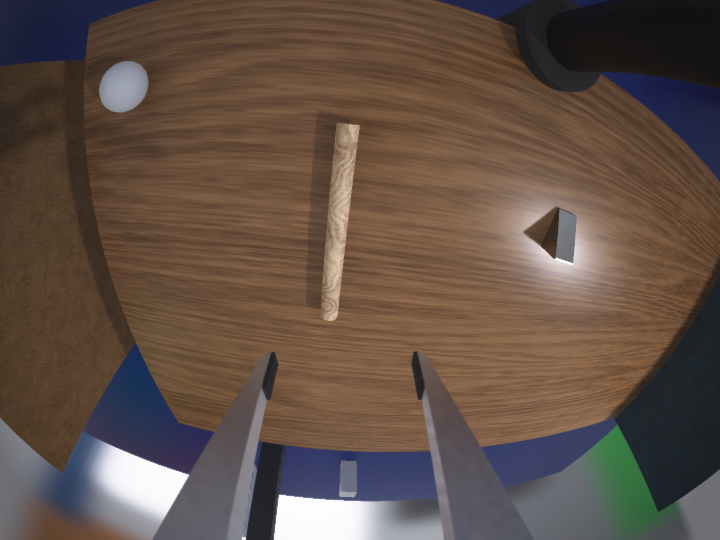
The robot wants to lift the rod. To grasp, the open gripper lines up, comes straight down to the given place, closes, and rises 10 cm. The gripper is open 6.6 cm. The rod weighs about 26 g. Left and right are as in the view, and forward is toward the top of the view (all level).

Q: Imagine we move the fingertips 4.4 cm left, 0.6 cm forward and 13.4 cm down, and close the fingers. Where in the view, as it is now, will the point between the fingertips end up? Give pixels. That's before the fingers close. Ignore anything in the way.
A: (297, 233)

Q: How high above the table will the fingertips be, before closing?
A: 1.1 cm

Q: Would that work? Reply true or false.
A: false

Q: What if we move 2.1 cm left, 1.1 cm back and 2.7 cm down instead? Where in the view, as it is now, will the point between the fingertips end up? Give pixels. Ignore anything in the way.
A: (309, 336)

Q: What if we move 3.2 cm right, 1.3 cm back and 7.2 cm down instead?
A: (393, 293)
